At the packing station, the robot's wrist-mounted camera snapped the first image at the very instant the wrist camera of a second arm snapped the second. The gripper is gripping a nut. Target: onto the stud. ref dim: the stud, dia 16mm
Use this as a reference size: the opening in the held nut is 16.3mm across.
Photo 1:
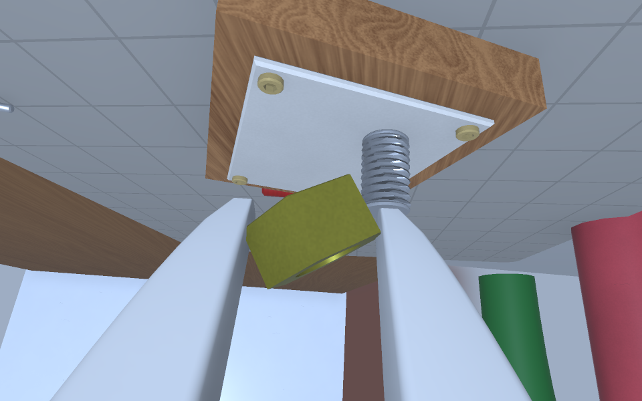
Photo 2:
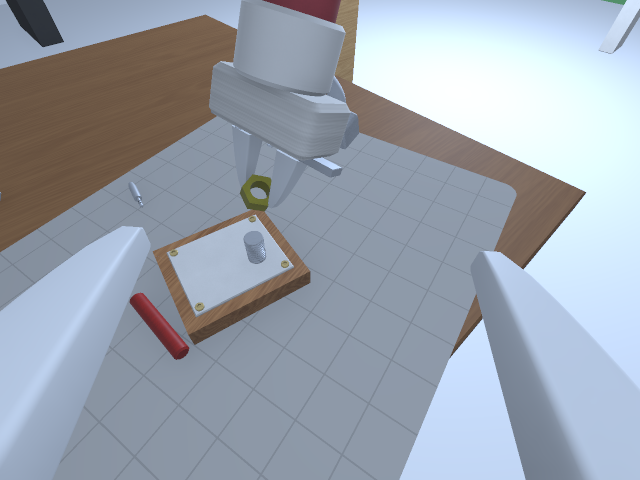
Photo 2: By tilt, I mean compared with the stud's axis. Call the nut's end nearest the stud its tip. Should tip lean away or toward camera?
toward
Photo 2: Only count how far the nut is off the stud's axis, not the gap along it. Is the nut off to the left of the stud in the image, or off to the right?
It's off to the right.
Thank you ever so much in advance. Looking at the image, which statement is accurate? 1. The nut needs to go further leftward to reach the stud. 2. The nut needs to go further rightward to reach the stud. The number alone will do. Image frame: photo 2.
1
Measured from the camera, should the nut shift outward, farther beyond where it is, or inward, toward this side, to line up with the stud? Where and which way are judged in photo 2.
Inward
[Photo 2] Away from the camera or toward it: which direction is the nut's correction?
Toward the camera.
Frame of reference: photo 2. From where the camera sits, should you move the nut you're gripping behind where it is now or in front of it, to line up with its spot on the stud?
In front
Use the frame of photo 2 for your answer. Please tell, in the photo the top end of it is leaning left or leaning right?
right
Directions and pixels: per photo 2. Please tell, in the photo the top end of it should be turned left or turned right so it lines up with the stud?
left
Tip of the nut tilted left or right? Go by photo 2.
Left
